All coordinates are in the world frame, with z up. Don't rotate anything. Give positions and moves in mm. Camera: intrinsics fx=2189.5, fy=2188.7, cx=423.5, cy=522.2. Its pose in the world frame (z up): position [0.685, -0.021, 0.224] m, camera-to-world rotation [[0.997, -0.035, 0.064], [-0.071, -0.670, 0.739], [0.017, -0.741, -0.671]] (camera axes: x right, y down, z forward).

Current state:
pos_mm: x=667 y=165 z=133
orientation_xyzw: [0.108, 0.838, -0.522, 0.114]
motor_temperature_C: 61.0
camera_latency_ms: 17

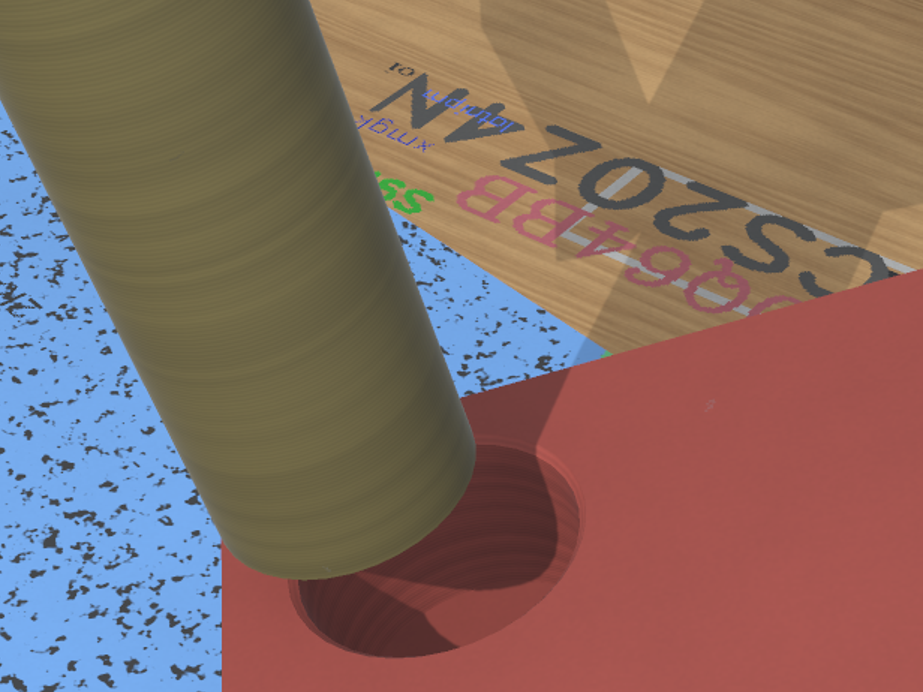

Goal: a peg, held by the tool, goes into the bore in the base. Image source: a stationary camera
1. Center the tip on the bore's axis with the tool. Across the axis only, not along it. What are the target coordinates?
x=674 y=162 z=135
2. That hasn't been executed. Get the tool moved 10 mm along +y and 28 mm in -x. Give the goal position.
x=639 y=175 z=133
